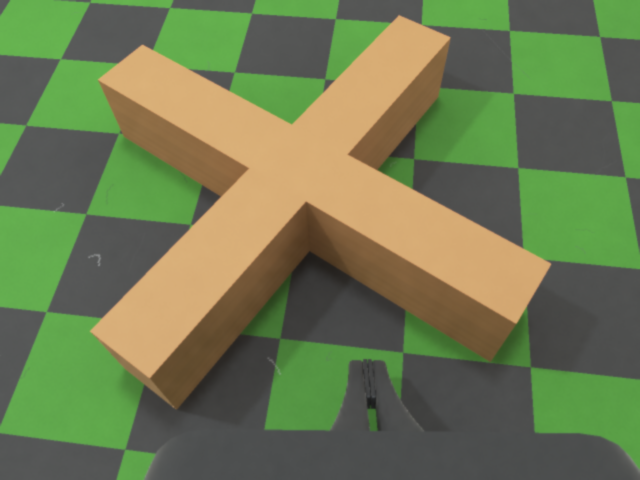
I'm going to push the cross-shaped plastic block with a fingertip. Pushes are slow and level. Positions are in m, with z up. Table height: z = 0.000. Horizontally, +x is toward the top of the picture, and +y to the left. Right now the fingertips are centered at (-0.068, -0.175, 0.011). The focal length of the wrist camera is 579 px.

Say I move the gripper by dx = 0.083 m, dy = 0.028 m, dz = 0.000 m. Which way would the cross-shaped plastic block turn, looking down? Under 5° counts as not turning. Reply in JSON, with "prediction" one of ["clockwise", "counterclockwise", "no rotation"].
{"prediction": "no rotation"}

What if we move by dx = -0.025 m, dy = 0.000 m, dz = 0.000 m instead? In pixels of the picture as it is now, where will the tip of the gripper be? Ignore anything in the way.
(370, 449)

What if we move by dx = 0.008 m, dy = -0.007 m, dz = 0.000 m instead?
(388, 341)

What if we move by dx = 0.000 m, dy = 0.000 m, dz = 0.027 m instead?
(372, 330)

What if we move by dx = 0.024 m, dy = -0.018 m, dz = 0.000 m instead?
(420, 293)

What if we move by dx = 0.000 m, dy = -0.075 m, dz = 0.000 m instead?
(614, 363)
